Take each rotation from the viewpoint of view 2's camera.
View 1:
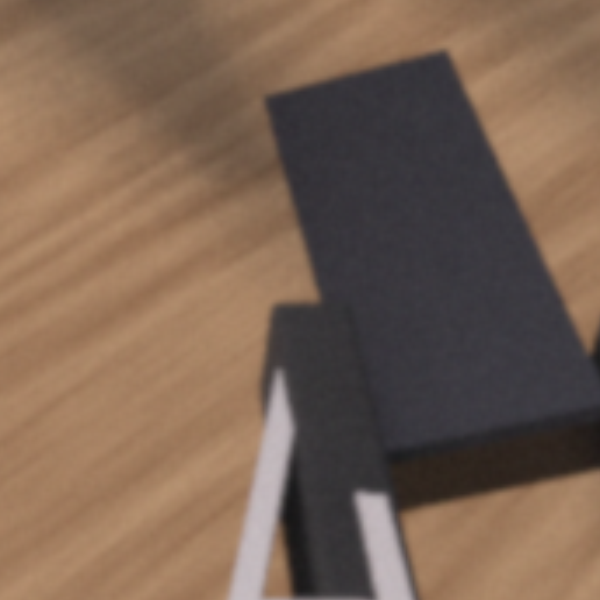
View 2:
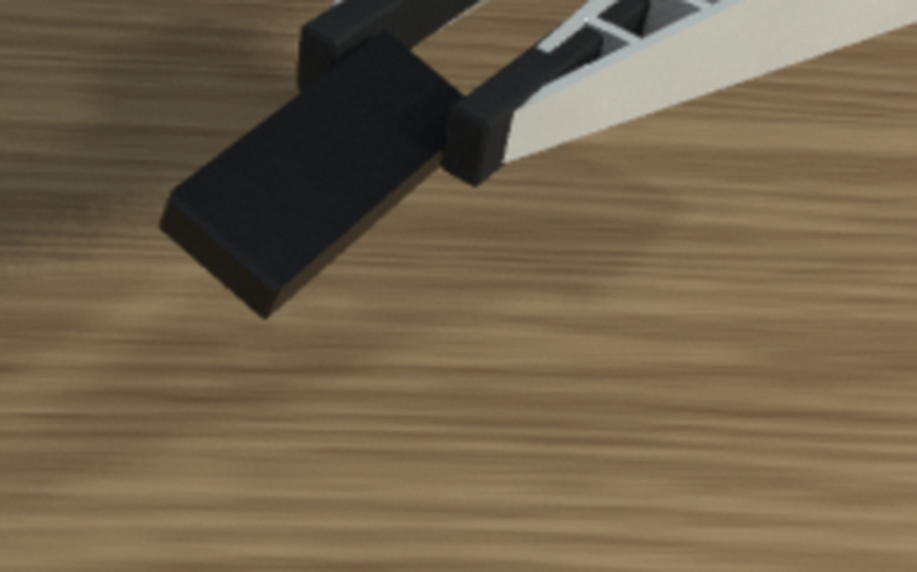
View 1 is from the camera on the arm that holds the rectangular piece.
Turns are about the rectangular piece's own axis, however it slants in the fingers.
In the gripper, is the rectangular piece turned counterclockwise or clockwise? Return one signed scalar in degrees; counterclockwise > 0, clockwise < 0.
-17

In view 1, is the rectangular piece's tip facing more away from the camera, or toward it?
Away

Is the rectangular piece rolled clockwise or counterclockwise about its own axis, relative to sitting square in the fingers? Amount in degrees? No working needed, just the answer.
Clockwise, 17°
